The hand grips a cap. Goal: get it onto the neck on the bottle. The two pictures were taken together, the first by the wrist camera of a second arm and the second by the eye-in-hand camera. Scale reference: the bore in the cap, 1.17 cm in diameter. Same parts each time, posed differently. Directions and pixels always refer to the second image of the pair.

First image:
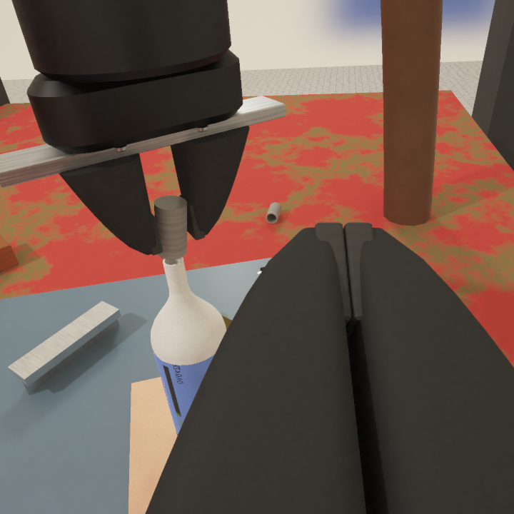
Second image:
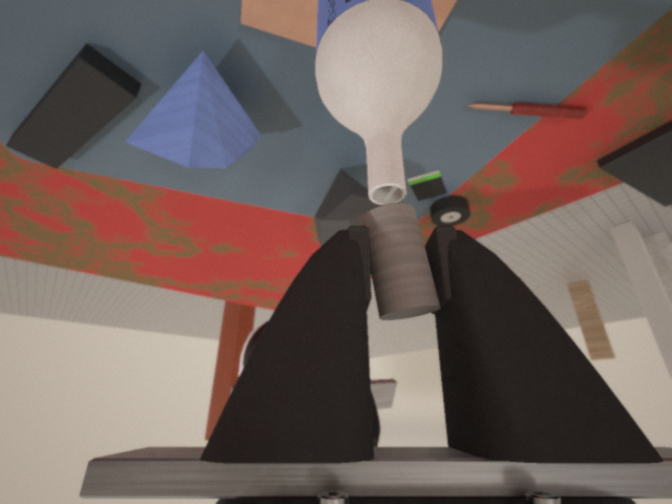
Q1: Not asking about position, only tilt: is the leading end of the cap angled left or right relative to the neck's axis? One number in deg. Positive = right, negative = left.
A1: -7.4

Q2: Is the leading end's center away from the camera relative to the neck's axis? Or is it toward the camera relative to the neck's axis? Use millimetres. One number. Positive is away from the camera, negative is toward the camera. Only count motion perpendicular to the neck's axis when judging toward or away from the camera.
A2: 1.6

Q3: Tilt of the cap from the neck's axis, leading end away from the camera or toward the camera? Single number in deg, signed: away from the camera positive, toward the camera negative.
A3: -5.2

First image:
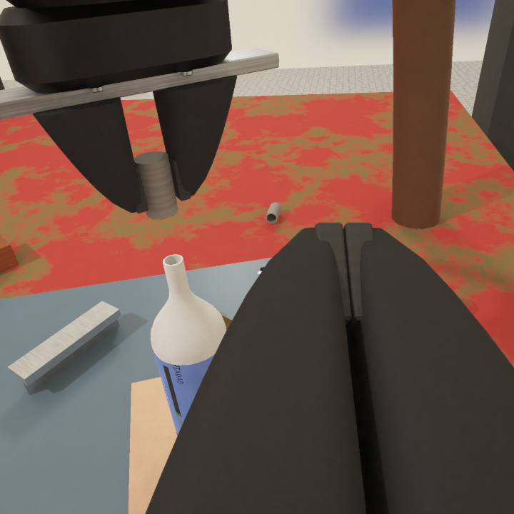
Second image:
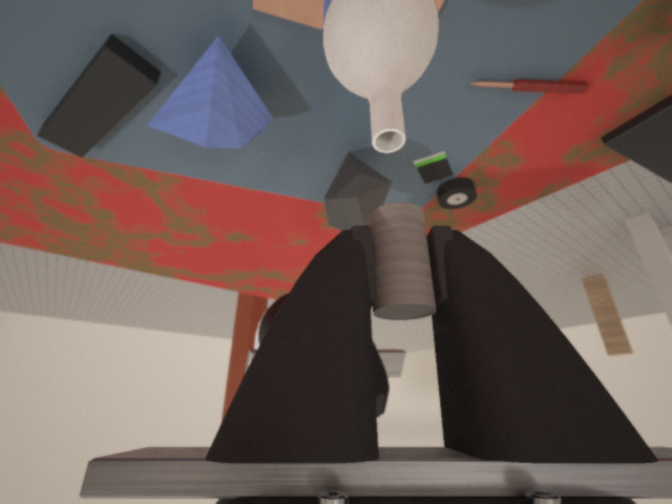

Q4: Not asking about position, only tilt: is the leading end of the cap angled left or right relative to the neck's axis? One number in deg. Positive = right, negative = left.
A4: 0.0

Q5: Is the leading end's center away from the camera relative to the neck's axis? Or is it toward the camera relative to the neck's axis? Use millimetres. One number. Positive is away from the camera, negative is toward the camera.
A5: 0.0

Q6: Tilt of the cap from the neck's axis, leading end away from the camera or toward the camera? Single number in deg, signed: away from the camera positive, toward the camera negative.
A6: 0.0

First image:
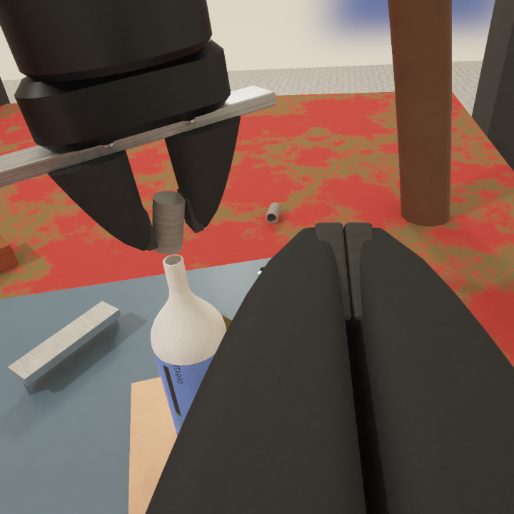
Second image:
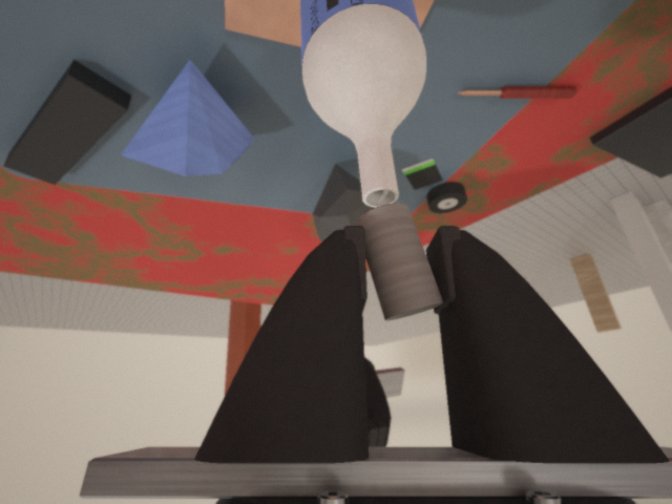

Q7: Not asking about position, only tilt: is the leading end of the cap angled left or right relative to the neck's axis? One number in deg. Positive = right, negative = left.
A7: -10.0

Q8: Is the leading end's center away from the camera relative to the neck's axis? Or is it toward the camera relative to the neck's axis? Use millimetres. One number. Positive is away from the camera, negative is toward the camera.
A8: -2.2

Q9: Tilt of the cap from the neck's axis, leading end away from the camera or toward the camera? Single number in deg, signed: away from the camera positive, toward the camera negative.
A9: -7.1
